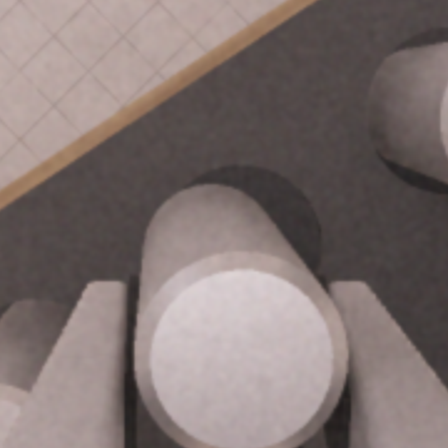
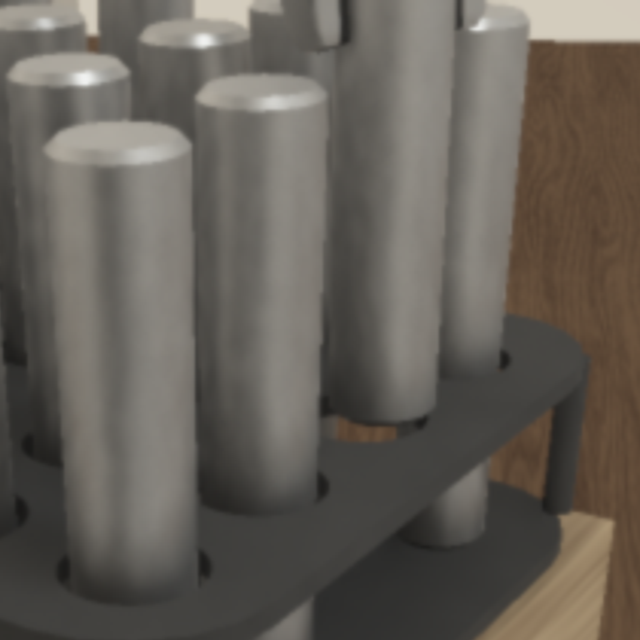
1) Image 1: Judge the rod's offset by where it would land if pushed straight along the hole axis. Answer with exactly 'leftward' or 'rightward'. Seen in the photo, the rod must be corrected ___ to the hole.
rightward
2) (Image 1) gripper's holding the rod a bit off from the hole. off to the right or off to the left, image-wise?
to the left
